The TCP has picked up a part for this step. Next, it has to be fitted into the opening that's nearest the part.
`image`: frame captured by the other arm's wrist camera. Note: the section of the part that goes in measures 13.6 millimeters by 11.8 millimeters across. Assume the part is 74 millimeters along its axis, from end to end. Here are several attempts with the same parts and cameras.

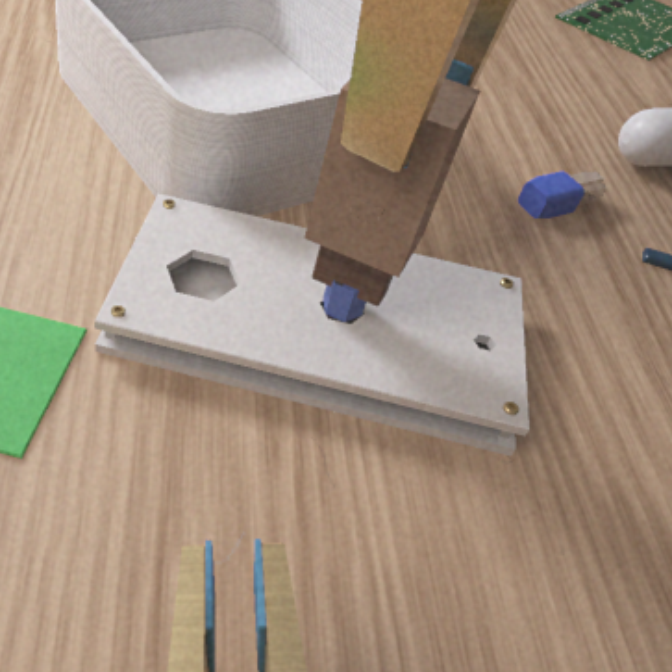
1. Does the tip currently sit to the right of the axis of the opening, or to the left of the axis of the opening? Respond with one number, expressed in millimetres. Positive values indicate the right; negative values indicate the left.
-0.1

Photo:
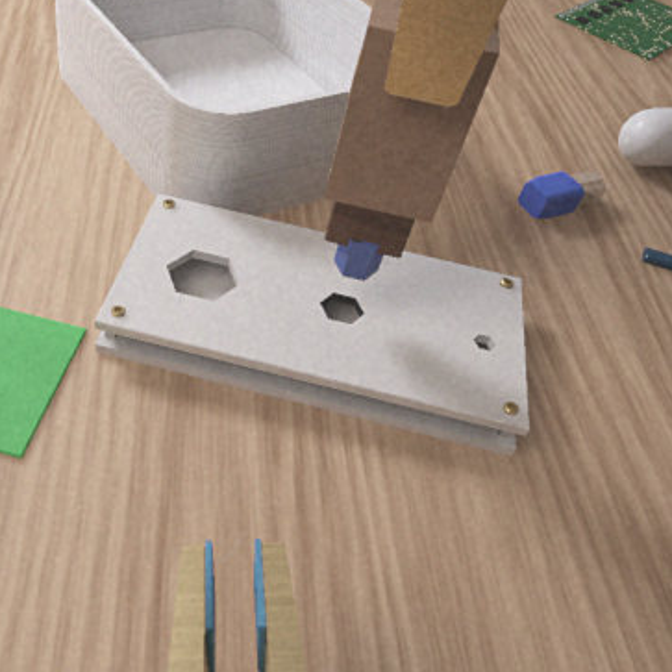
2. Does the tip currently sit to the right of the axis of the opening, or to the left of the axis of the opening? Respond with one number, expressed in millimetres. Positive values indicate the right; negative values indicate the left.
0.0
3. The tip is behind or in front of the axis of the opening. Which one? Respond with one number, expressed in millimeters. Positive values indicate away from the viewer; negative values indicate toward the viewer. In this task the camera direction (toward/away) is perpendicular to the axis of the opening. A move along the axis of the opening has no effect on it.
0.0

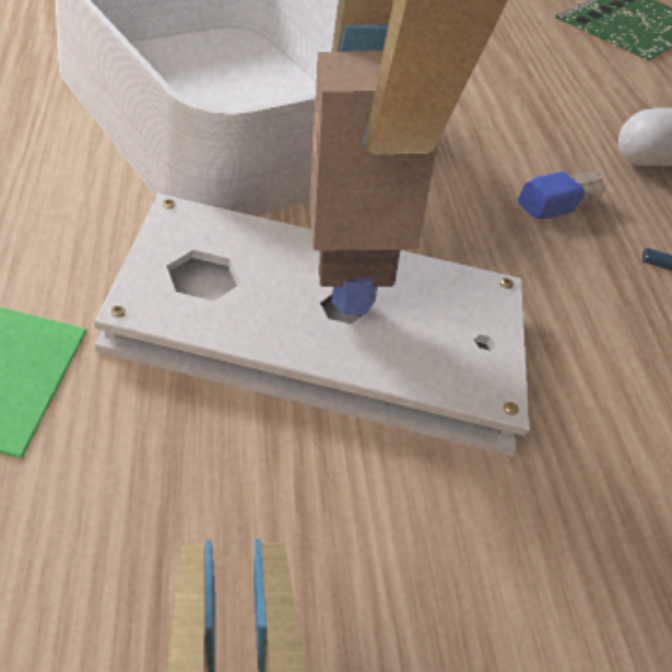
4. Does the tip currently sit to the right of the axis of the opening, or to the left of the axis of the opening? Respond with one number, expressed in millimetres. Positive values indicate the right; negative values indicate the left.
2.9

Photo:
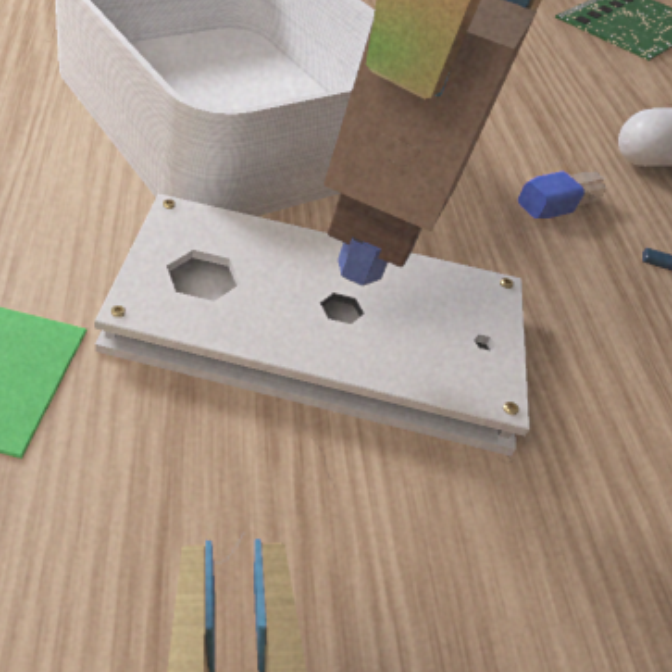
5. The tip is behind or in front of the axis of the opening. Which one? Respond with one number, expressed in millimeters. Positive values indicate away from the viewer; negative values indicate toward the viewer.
-10.4

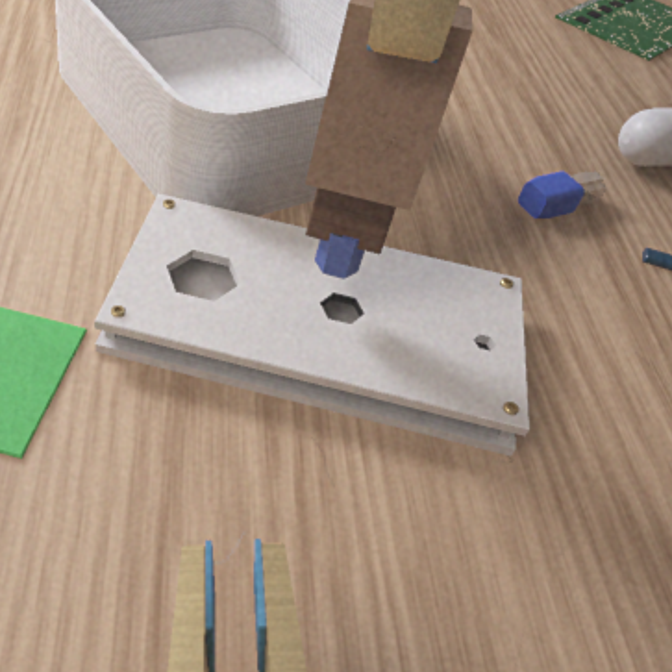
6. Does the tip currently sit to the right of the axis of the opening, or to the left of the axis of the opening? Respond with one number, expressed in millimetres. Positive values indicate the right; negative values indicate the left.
-5.5
